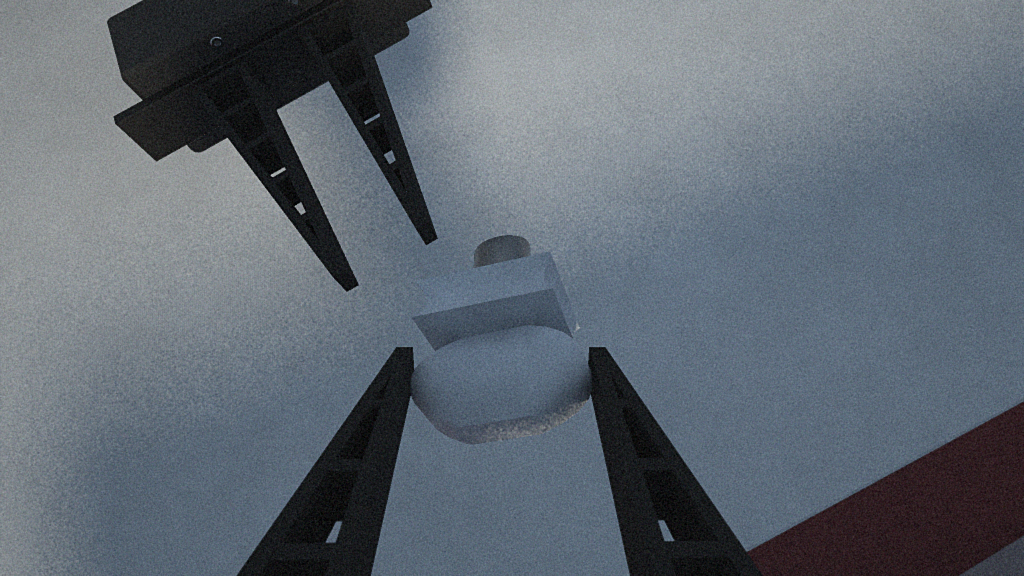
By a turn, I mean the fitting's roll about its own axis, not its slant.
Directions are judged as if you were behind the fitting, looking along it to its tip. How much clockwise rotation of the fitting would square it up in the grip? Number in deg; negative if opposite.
+18

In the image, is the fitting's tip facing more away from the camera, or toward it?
Away
